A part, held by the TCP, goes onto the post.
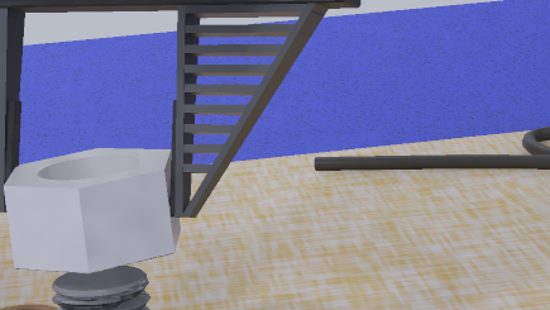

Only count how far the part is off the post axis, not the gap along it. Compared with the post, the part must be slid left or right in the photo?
Left

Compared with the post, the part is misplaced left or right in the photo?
Right
